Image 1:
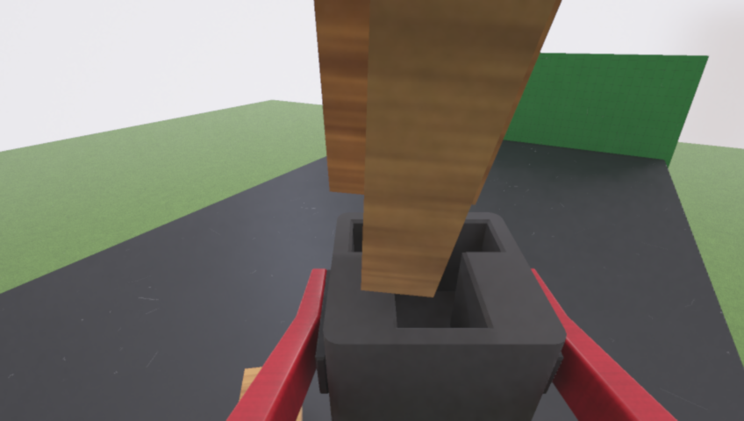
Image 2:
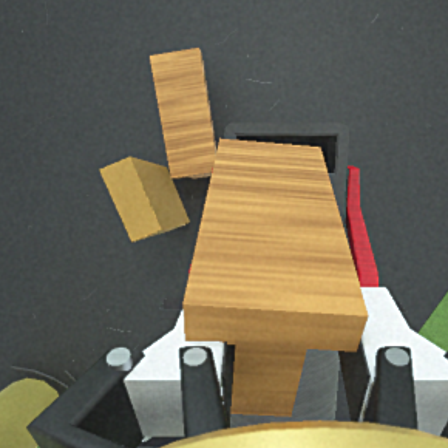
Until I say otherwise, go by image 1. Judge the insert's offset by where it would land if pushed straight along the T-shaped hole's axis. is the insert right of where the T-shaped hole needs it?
no

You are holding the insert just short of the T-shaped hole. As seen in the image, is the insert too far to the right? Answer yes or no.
No

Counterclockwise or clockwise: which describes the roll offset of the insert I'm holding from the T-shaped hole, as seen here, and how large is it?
Clockwise, 5°.

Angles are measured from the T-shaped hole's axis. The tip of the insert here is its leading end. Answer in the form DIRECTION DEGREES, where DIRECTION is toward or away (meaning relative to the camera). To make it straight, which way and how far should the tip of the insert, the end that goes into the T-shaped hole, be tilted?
toward 21

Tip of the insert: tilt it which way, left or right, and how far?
5° to the right

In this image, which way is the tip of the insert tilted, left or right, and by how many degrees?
Left, 5 degrees
